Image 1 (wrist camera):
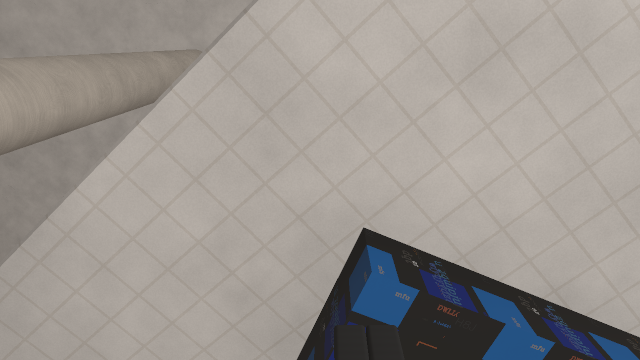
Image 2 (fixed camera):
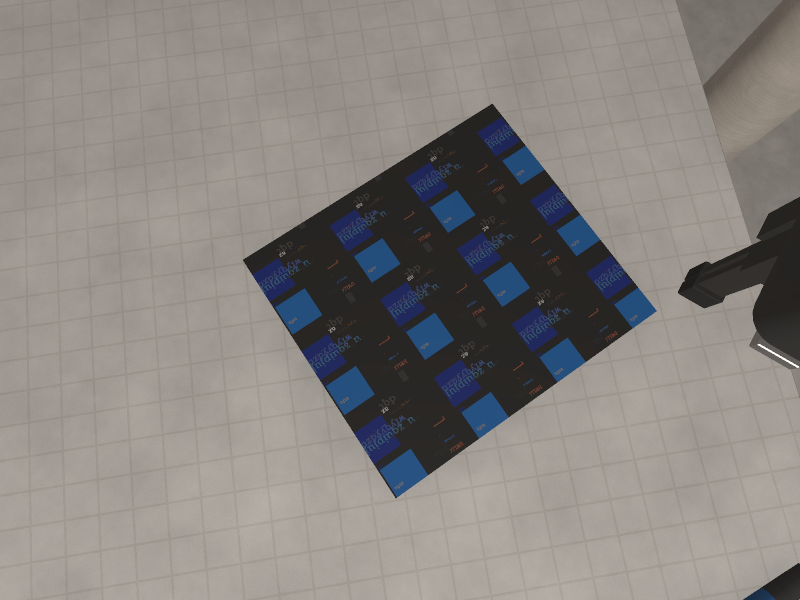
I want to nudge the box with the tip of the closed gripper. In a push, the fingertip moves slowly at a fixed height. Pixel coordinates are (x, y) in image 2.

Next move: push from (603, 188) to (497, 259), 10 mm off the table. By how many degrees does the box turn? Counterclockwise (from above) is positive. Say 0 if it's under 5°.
0
